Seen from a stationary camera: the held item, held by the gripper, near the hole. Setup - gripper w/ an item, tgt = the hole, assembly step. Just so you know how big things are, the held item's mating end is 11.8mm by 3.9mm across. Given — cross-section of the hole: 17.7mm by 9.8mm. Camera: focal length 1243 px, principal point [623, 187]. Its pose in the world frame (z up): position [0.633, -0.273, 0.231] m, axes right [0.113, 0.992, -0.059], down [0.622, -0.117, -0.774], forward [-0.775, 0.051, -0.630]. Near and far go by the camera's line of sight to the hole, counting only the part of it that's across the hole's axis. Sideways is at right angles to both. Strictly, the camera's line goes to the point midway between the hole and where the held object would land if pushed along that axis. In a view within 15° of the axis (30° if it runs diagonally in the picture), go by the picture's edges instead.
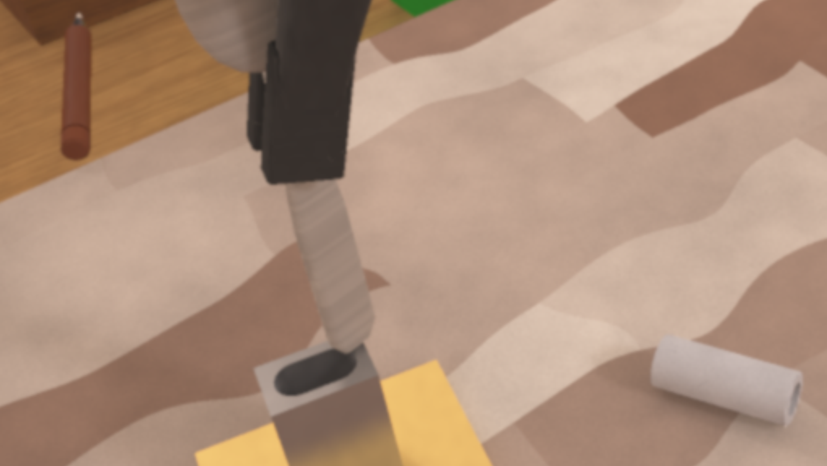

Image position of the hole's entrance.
[315, 371]
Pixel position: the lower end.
[355, 342]
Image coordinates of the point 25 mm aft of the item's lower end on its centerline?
[331, 257]
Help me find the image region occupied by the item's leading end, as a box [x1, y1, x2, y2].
[341, 331, 369, 353]
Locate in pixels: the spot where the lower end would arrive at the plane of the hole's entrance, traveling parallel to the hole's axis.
[356, 345]
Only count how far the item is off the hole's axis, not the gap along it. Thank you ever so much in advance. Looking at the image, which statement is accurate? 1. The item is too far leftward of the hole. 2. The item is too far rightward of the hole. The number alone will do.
2
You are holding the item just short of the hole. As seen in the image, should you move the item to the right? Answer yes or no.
No
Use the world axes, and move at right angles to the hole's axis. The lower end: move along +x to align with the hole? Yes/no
Yes
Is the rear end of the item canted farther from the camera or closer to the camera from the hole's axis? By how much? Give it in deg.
1 degree closer
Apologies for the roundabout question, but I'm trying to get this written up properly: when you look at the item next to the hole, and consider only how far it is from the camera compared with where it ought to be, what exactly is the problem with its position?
It's too far from the camera
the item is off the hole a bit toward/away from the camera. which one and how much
away, 3.9 mm
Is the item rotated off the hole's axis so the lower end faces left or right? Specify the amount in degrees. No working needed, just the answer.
0 degrees
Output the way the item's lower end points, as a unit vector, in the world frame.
[-0.02, 0.00, -1.00]
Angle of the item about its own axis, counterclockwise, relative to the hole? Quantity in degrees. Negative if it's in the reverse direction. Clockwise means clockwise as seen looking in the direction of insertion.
22
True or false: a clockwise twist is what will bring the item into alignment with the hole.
True
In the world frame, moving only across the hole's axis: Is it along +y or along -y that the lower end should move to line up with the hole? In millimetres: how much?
8.2 mm -y
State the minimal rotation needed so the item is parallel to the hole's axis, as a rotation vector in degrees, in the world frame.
[0, -1, 0]
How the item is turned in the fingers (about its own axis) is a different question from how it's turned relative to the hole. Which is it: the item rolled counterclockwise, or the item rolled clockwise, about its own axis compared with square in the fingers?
Counterclockwise
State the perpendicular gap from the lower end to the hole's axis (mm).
10.3
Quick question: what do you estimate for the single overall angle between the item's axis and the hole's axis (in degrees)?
1
